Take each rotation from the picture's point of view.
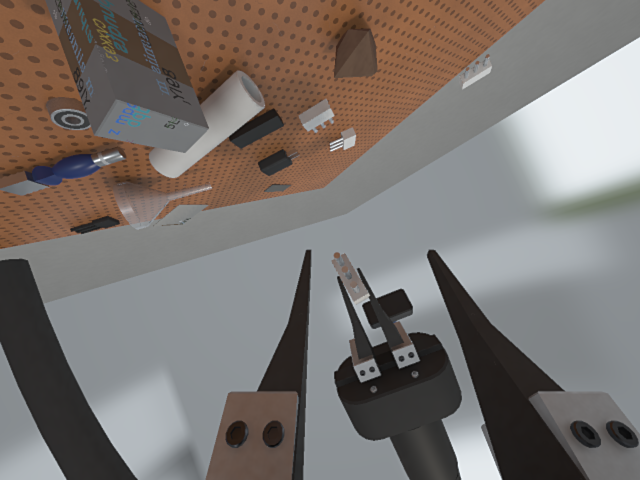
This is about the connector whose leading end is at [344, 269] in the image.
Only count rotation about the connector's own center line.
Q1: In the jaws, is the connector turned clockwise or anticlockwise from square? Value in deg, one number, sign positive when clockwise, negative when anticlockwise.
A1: -8

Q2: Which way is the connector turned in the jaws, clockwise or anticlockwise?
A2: anticlockwise
